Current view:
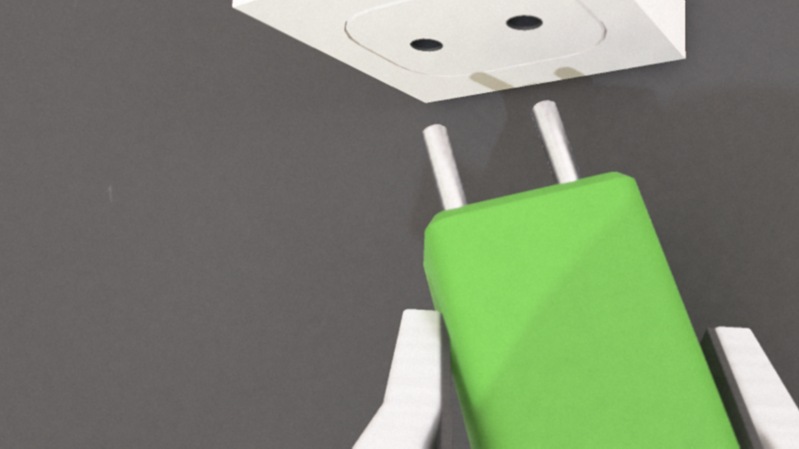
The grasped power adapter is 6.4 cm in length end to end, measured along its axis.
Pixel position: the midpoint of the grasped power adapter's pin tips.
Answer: (488, 117)

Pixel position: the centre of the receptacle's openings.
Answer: (473, 34)

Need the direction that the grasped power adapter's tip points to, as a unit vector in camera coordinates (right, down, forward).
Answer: [-0.24, -0.90, 0.36]

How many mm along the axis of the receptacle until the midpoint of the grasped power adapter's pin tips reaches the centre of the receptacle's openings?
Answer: 13 mm

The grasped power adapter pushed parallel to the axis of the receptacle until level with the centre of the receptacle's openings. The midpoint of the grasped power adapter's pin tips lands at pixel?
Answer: (491, 41)

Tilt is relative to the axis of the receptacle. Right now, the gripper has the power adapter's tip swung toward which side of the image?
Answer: Left

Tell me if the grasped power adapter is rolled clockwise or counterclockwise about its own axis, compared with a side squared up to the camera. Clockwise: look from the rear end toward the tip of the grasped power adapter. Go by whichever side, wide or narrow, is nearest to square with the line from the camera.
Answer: Clockwise

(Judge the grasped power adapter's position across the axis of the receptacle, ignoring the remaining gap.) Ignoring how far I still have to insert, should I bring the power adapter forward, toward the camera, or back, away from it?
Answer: I should bring it forward.

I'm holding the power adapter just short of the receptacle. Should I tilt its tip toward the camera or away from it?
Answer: Toward the camera.

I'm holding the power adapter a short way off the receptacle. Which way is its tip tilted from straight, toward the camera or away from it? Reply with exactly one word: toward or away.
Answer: away

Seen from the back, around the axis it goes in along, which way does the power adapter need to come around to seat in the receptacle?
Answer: Counterclockwise

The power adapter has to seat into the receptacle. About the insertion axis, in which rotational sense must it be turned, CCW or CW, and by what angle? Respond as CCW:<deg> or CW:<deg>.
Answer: CCW:37
